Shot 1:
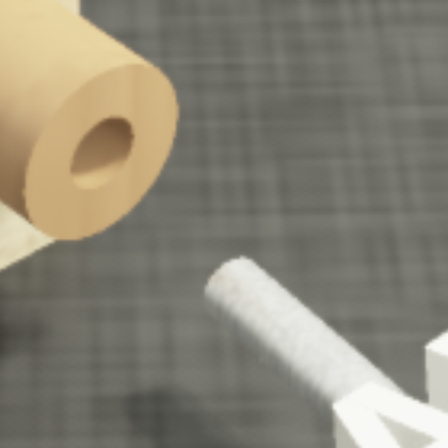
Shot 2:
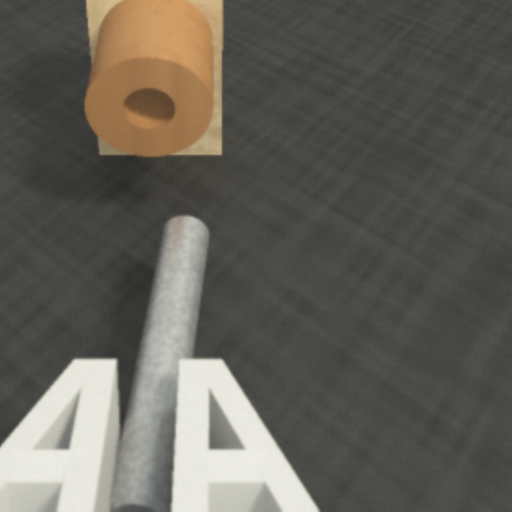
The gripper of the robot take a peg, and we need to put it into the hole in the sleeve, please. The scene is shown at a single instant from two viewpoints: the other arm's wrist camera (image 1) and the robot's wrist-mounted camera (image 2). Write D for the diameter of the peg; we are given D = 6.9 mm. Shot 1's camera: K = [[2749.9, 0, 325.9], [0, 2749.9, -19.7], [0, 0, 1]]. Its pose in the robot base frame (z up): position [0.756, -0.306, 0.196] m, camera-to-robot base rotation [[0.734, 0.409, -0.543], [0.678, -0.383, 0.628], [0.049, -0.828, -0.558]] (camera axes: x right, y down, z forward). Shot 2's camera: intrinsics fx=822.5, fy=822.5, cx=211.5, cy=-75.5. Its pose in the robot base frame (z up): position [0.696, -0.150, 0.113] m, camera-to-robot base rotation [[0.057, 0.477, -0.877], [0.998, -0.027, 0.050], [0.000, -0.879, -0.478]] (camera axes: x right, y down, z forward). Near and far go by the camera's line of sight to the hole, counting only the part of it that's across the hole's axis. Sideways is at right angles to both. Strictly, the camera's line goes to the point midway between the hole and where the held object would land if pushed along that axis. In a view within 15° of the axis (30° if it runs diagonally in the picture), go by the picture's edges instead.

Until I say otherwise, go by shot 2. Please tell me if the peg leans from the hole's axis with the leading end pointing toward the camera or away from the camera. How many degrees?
1 degree away

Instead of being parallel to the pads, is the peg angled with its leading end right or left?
right

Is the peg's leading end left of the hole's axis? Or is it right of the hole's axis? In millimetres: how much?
7.0 mm right

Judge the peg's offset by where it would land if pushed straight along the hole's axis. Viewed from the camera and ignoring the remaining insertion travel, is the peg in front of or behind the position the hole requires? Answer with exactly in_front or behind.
behind

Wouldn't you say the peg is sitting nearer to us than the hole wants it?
No

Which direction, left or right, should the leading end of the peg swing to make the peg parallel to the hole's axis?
left

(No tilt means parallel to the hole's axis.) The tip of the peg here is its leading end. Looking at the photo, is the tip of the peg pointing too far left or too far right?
It's pointing too far right.
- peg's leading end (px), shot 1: [226, 284]
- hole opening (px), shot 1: [102, 152]
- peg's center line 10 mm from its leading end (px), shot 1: [286, 336]
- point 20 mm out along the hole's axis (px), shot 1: [237, 249]
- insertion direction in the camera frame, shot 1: [-0.69, -0.43, 0.58]
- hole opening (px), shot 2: [149, 108]
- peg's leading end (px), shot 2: [187, 229]
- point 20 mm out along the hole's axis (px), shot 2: [139, 209]
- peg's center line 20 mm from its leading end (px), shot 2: [166, 351]
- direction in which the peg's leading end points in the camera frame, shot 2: [0.11, -0.46, 0.88]
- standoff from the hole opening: 12.4 mm
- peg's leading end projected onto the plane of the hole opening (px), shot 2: [189, 168]
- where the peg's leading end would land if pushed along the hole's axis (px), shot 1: [146, 225]

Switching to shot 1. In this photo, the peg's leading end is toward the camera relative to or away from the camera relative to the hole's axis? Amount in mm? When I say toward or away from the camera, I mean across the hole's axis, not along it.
13.5 mm away
